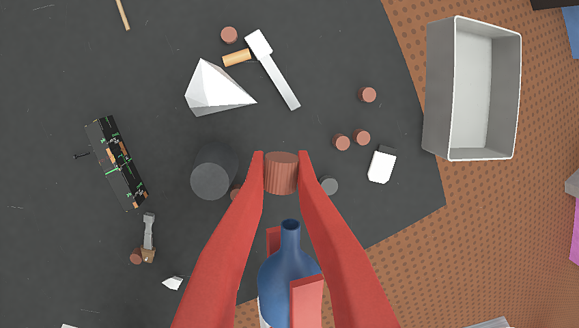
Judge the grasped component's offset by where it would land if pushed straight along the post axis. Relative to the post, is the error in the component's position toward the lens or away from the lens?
Away from the lens
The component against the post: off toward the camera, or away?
away
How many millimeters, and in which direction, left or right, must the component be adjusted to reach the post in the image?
6 mm, right
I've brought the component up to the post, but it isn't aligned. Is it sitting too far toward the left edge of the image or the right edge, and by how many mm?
The left edge, 6 mm
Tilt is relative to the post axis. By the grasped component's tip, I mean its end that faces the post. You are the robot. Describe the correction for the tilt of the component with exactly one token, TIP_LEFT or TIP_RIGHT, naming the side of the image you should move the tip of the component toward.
TIP_RIGHT
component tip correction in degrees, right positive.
6
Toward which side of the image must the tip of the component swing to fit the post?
Right
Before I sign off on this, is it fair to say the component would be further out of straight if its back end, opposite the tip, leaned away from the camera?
Yes
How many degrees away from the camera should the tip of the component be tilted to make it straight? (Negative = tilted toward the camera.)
8°
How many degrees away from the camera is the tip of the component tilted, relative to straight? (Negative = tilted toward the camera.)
-8°
